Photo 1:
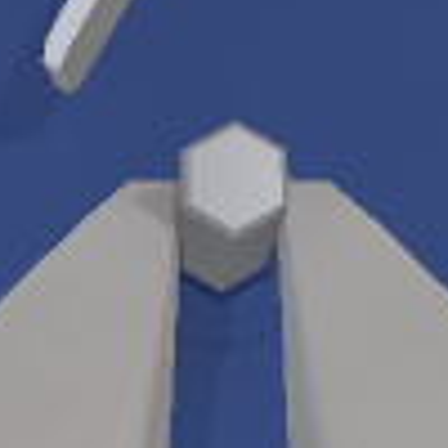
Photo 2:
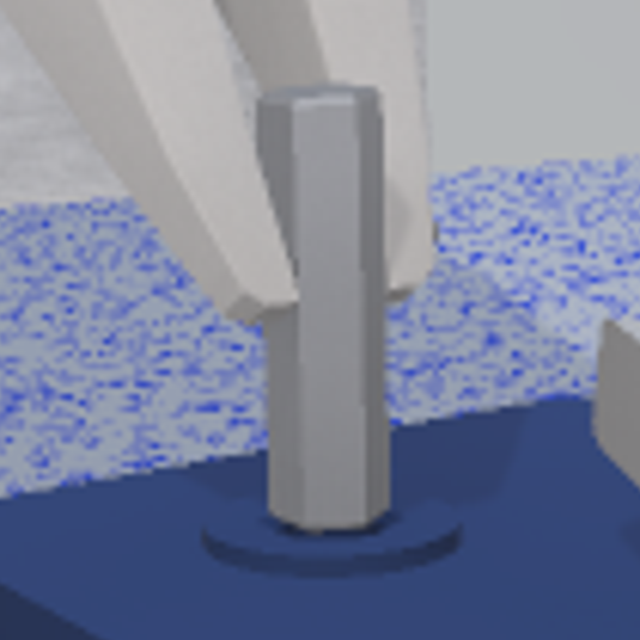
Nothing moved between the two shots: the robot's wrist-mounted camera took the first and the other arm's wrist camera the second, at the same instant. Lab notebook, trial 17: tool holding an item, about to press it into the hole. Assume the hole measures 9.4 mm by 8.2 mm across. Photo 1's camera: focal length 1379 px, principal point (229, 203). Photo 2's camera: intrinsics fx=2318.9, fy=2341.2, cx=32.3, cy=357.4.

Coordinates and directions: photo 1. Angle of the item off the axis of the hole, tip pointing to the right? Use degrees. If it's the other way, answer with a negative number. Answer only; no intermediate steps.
-1.3
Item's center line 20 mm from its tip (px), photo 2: (323, 255)
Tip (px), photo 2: (330, 516)
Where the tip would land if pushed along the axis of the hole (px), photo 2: (330, 519)
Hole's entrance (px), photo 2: (330, 519)
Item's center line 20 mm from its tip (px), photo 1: (229, 207)
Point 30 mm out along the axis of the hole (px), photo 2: (318, 122)
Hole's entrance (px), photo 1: (221, 245)
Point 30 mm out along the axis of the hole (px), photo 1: (225, 198)
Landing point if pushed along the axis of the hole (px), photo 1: (221, 245)
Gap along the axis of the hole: 0.3 mm
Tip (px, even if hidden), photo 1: (221, 245)
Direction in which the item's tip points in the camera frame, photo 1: [-0.04, 0.19, 0.98]
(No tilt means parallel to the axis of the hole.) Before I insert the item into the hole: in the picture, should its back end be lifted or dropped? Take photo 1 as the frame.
Dropped
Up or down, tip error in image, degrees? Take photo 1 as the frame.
Down 2.0°
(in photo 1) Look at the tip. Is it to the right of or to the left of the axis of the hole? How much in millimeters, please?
0.0 mm
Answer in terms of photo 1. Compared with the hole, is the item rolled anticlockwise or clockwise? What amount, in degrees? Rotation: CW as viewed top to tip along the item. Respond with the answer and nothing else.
2.6° anticlockwise
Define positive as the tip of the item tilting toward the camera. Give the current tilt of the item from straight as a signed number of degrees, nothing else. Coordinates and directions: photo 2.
-2.4
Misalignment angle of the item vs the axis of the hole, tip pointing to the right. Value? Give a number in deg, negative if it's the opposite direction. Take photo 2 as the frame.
-0.1
